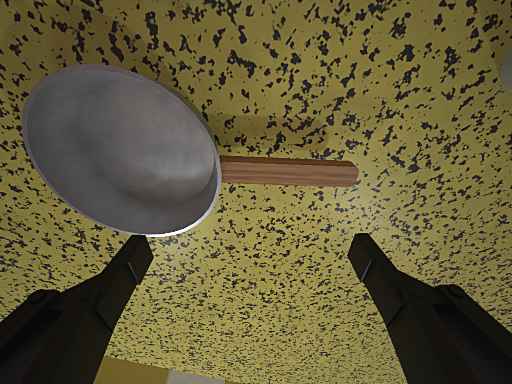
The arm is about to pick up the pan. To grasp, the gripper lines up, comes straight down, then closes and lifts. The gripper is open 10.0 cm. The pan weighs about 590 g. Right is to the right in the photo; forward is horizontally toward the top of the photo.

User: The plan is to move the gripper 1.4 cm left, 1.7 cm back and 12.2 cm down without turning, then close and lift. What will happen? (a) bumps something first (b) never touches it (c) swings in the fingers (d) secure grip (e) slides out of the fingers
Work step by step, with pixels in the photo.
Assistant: Open fingertips: (189, 168) and (285, 168)
Their height above the table: 1.6 cm
Way in: a finger hits the pan at (291, 172).
Answer: a
